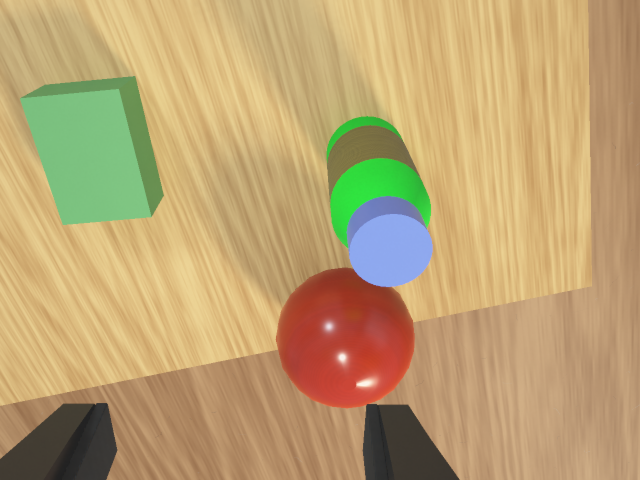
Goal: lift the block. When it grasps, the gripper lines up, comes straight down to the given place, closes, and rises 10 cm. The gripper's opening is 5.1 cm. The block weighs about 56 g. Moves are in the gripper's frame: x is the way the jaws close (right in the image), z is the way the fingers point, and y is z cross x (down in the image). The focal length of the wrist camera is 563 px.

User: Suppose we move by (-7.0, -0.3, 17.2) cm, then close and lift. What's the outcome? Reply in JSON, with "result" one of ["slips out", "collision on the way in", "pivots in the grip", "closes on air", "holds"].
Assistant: {"result": "collision on the way in"}

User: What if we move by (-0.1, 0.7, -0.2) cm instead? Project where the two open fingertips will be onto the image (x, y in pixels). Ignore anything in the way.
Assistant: (109, 458) and (357, 458)

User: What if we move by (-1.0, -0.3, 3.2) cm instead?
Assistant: (110, 318) and (314, 319)

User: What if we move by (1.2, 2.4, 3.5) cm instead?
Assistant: (210, 391) and (392, 392)

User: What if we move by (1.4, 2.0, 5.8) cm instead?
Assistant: (226, 331) and (390, 333)

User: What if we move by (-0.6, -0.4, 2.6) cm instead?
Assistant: (121, 331) and (333, 332)
